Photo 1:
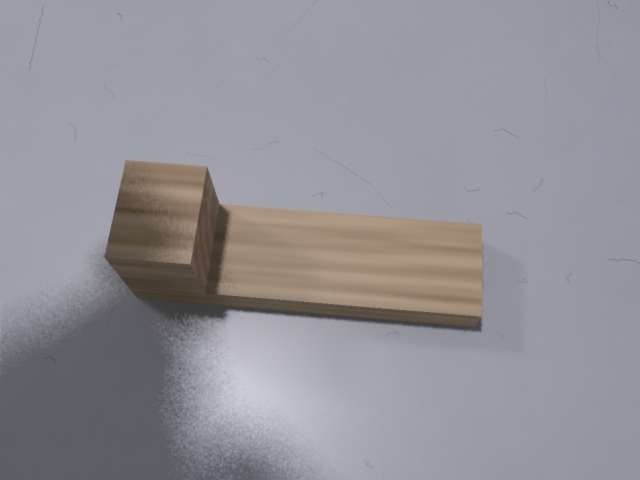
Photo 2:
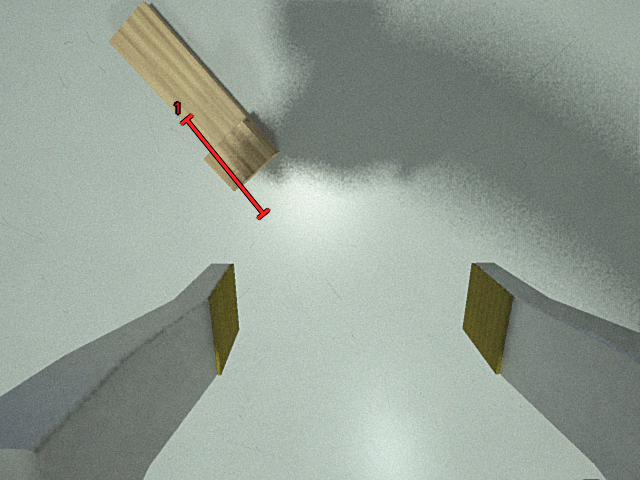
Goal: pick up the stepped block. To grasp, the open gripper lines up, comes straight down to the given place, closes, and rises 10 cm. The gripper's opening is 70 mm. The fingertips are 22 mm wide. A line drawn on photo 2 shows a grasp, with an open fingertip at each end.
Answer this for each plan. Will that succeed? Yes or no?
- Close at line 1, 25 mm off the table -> Yes
